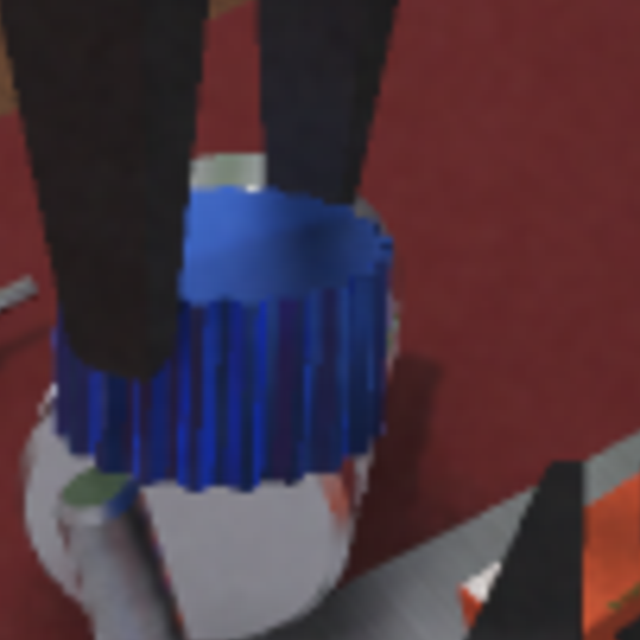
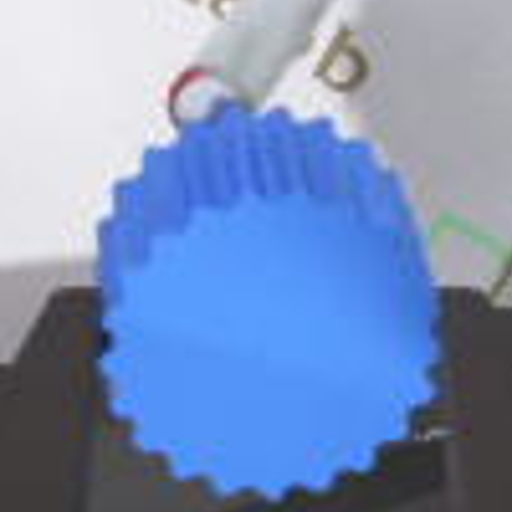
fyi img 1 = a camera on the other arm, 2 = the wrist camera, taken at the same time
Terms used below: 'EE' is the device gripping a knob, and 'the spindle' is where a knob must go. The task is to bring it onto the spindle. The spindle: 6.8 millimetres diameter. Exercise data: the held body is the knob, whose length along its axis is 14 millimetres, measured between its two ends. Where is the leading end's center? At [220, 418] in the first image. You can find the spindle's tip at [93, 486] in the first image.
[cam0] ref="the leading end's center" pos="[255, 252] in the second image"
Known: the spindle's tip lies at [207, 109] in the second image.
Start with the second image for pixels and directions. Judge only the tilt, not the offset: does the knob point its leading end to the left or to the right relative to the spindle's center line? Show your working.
Leading end at [255, 252]
10 mm back along its center line: [268, 319]
If it were straight, that would be at [227, 301]
The difference has a component of 39.6 px to the right
At about 13.68 px/mm, that's 39.6 / 13.68 = 2.9 mm
Its rear end leans asin(2.9 / 10) = 17° that way, so its leading end points to the left
=> left

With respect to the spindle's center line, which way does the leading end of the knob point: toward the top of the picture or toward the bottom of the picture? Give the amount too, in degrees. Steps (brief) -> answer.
Leading end at [255, 252]
10 mm back along its center line: [268, 319]
If it were straight, that would be at [227, 301]
The difference has a component of 17.2 px toward the bottom of the picture
At about 13.25 px/mm, that's 17.2 / 13.25 = 1.3 mm
Its rear end leans asin(1.3 / 10) = 7° that way, so its leading end points toward the top of the picture
=> up, 7°

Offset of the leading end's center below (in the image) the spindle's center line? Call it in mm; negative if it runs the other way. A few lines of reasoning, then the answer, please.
Leading end at [255, 252], spindle at [207, 109]
Gap along the axis ≈ 4.0 mm
Pushed straight on, it lands at [266, 234]
Its miss has a component of 121.0 px toward the bottom of the picture
Scale that way ≈ 12.57 px/mm
Offset = 121.0 / 12.57 = 9.6 mm
=> 9.6

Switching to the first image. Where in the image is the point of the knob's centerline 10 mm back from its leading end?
[224, 291]

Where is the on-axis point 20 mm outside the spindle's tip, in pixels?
[22, 265]

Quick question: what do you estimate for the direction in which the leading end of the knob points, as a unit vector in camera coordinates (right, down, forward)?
[-0.07, 0.97, 0.24]

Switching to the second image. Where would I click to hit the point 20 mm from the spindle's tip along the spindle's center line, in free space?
[143, 196]

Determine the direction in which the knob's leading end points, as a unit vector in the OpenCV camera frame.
[-0.09, -0.30, 0.95]

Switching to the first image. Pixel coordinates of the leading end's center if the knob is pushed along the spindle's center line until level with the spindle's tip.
[232, 460]

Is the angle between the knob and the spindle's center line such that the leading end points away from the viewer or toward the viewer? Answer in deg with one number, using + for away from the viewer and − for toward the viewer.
-8

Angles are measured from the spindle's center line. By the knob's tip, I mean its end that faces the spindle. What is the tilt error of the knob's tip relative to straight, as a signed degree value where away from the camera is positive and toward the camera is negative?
-8°
